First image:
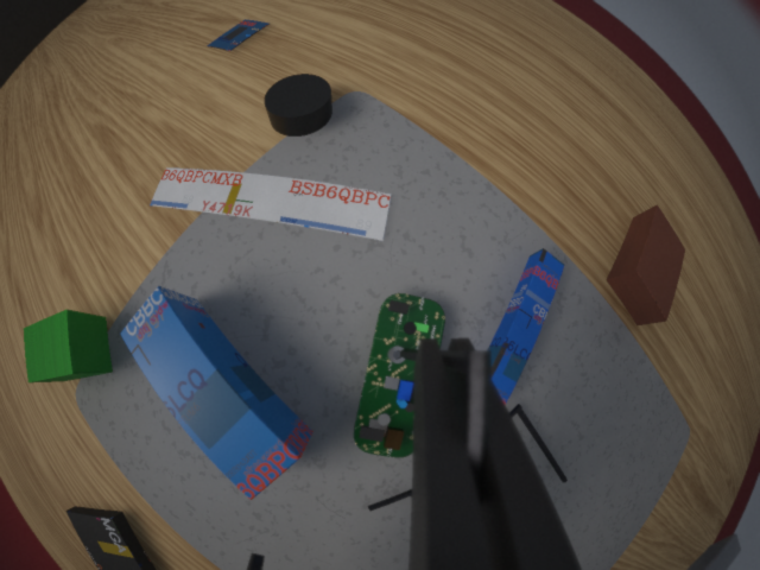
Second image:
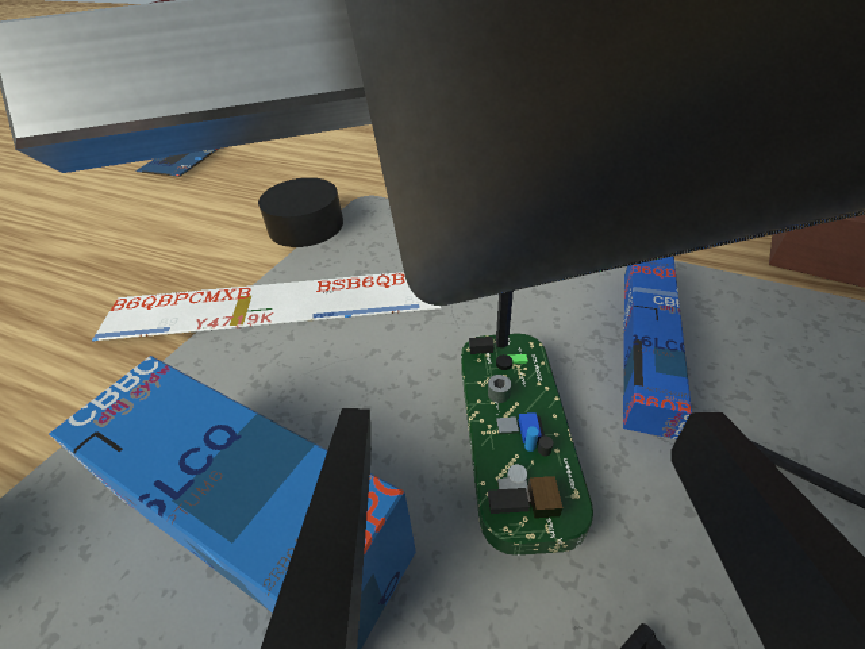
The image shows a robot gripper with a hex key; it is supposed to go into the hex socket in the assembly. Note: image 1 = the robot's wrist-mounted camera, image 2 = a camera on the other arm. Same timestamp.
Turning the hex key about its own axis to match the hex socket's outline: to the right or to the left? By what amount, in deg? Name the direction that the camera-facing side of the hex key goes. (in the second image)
Can't tell exactly from this view: somewhere between 19° left and 13° right. I'd look again from closer, or from another side.
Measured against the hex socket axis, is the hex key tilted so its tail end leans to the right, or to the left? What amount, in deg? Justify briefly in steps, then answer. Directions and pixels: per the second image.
Tip at [501, 344]
20 mm back along its center line: [505, 295]
If it were straight, that would be at [505, 295]
The difference has a component of 0.0 px to the left
At about 3.62 px/mm, that's 0.0 / 3.62 = 0.0 mm
Its tail end leans asin(0.0 / 20) = 0° that way
Answer: 0°
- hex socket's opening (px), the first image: [397, 354]
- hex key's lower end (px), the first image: [404, 353]
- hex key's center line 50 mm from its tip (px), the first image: [442, 359]
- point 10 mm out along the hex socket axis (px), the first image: [401, 355]
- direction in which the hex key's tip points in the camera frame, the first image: [-0.09, 0.20, 0.98]
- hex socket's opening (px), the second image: [499, 383]
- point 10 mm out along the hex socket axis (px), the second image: [501, 363]
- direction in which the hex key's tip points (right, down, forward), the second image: [0.05, 0.72, 0.69]
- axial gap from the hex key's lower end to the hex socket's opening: 17.7 mm
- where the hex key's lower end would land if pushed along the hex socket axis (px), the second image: [498, 381]
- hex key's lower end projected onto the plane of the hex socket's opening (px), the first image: [397, 352]
